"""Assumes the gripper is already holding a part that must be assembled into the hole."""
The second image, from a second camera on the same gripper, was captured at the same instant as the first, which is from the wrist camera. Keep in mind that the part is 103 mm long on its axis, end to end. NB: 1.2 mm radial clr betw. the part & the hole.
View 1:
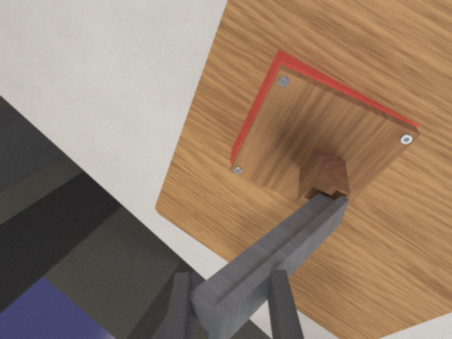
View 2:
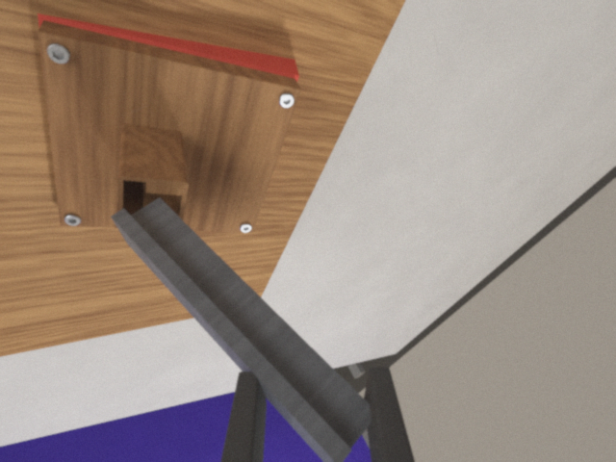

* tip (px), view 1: [330, 204]
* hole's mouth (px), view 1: [322, 198]
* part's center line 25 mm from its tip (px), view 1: [309, 223]
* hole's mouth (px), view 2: [152, 203]
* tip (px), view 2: [141, 217]
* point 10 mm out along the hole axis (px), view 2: [152, 222]
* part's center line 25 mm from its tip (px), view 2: [183, 260]
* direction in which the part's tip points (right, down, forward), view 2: [-0.72, -0.61, 0.34]
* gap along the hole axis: 5.2 mm
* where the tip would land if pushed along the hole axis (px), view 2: [141, 207]
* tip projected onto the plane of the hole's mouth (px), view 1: [330, 198]
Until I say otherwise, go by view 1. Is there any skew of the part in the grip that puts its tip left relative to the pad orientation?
no
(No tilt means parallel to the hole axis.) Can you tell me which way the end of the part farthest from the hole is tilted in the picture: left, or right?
Left
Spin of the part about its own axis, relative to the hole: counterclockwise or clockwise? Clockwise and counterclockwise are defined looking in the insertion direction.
counterclockwise
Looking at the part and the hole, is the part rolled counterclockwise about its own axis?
yes
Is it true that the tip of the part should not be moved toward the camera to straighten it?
No
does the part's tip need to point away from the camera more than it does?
no
